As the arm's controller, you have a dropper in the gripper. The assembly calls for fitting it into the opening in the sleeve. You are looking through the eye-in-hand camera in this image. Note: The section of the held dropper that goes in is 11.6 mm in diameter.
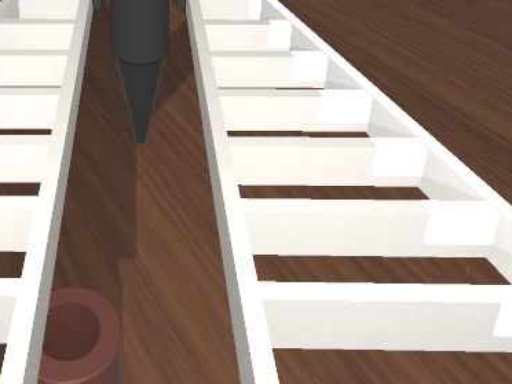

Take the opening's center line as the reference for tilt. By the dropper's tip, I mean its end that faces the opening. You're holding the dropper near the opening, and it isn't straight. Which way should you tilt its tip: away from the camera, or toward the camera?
away
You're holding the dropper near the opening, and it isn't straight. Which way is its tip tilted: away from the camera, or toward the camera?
toward
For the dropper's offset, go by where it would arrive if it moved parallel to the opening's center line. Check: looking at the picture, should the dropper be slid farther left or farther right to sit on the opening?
Farther left
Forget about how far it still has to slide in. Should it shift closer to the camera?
Yes
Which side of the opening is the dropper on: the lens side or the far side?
the far side
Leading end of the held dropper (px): (140, 140)
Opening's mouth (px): (68, 330)
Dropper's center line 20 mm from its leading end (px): (140, 65)
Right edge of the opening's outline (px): (100, 329)
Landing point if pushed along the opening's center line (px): (140, 194)
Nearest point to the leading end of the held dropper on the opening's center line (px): (65, 268)
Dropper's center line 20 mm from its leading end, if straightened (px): (141, 66)
